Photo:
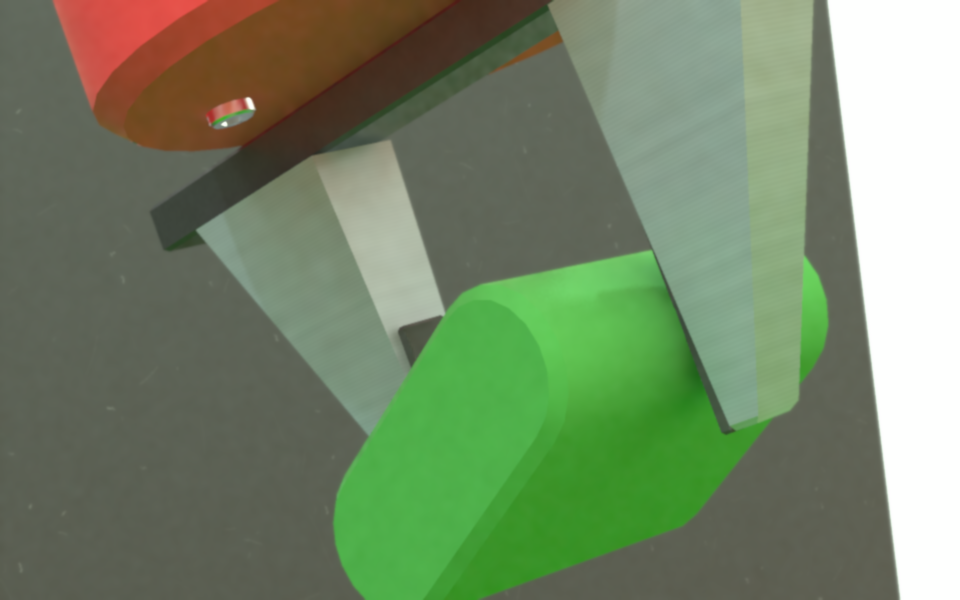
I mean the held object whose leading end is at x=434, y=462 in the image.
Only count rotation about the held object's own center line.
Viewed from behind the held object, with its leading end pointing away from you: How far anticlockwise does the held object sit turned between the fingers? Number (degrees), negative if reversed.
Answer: -26

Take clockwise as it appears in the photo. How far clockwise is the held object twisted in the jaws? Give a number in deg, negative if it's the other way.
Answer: -26
